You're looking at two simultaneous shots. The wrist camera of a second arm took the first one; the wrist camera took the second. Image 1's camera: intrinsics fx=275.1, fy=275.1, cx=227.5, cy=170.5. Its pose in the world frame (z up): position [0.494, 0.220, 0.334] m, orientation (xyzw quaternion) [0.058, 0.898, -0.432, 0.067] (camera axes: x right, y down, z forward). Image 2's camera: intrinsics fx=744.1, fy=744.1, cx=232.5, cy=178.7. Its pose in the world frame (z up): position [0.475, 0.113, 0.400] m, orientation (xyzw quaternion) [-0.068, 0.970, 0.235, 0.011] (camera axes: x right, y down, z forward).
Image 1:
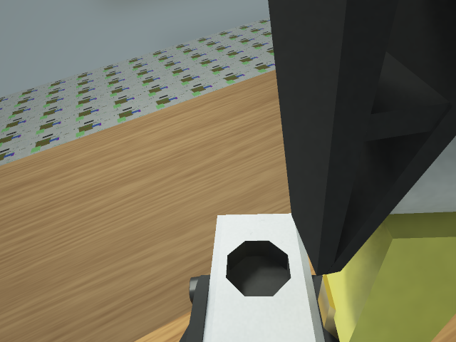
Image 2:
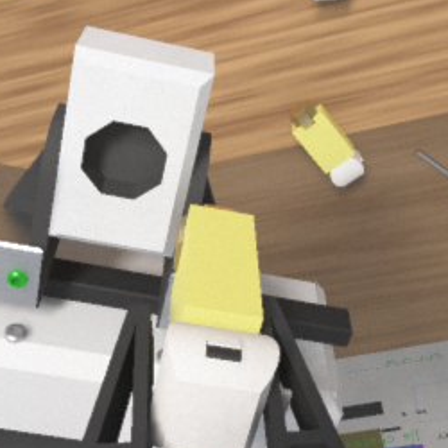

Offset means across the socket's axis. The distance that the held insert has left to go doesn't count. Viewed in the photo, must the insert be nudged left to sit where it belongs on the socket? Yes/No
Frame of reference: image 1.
Yes
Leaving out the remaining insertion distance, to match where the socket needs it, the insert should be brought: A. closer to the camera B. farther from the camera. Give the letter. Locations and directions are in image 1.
B
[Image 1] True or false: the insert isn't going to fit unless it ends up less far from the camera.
False
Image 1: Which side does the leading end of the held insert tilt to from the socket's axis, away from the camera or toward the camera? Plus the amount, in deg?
1° away
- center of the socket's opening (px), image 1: [257, 265]
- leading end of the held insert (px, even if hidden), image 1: [353, 315]
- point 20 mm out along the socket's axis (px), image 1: [255, 212]
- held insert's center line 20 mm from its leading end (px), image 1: [374, 261]
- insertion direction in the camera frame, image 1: [0.09, 0.79, 0.61]
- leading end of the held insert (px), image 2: [211, 234]
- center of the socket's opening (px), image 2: [123, 161]
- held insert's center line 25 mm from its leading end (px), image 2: [211, 307]
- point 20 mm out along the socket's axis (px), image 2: [112, 210]
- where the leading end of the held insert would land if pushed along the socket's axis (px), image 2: [211, 233]
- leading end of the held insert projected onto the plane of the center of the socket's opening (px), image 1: [353, 316]
